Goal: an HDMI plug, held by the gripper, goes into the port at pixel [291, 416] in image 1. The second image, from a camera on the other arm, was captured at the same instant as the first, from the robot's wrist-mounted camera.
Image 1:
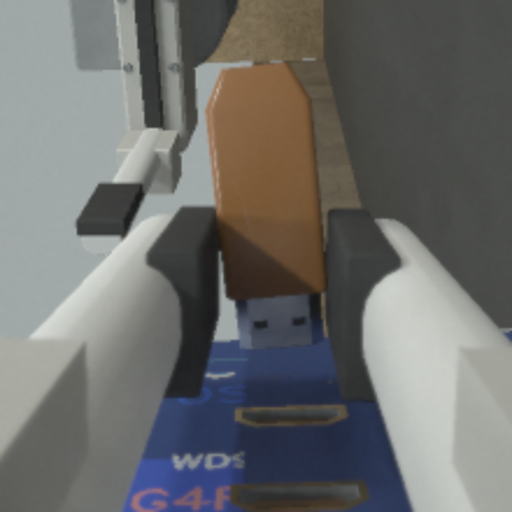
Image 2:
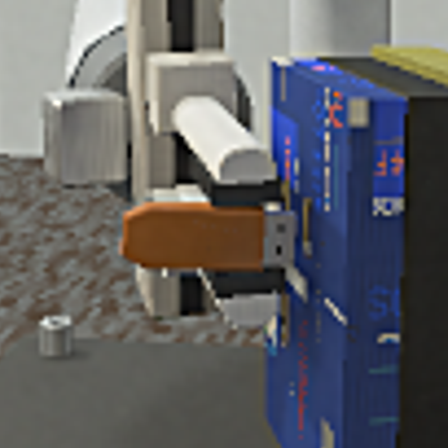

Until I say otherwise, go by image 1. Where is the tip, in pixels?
(282, 344)

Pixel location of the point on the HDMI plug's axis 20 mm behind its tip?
(270, 225)

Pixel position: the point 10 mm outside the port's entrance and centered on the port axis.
(289, 352)

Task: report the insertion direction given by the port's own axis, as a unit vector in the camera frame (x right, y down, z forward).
[0.04, 0.98, 0.17]

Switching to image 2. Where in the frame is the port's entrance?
(307, 226)

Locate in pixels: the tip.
(293, 237)

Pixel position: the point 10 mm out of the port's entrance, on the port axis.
(272, 228)

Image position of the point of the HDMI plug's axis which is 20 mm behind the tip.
(220, 236)

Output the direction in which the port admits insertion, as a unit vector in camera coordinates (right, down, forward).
[0.96, 0.00, 0.27]

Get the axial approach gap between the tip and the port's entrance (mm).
7

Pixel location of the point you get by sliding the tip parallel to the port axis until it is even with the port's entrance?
(319, 236)

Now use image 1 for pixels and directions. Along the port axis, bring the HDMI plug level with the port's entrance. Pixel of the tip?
(283, 385)

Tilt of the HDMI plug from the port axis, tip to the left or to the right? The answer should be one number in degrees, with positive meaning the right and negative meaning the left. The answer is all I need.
+4

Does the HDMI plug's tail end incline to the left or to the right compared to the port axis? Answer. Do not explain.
left

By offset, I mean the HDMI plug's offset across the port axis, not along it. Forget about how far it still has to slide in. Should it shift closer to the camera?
Yes

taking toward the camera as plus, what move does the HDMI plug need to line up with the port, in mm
+13 mm

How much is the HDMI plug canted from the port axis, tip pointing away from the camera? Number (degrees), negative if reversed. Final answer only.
0

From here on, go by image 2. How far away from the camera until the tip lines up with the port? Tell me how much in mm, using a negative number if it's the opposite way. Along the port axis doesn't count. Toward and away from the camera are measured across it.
+13

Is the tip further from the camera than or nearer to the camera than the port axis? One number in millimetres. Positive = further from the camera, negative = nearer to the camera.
-13
